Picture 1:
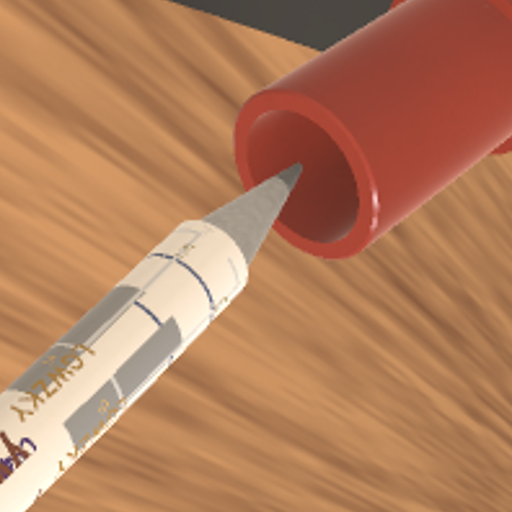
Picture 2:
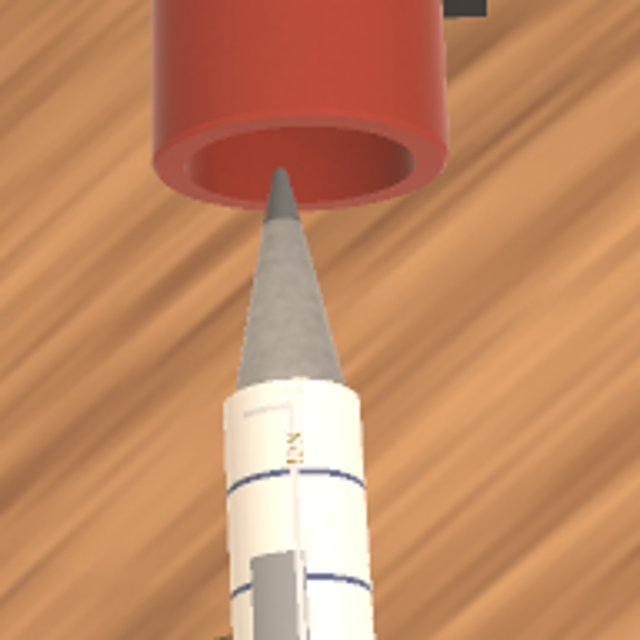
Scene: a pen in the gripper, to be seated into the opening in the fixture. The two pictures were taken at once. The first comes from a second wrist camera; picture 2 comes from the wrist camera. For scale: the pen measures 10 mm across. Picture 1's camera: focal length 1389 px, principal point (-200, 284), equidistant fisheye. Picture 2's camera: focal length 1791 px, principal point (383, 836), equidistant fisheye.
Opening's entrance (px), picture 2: (300, 167)
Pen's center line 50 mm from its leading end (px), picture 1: (41, 424)
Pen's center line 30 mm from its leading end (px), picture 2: (298, 535)
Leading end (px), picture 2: (279, 171)
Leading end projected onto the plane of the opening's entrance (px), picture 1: (300, 165)
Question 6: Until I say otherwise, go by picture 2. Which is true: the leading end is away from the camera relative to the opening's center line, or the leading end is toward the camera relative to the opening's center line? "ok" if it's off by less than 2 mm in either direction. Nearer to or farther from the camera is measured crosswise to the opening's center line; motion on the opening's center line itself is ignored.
ok
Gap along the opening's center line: 0.2 mm
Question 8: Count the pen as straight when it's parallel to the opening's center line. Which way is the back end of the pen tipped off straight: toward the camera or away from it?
The back end is tipped toward the camera.
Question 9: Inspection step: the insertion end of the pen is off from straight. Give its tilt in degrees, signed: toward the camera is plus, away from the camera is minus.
-10°
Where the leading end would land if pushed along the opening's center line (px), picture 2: (279, 168)
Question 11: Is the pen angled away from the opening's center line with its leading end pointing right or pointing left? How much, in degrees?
Left, 1°
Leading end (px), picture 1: (299, 166)
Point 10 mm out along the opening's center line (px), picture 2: (303, 288)
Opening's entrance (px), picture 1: (301, 177)
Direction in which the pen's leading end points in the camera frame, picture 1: [0.71, -0.56, 0.43]
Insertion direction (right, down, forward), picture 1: [0.82, -0.47, 0.34]
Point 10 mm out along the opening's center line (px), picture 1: (246, 214)
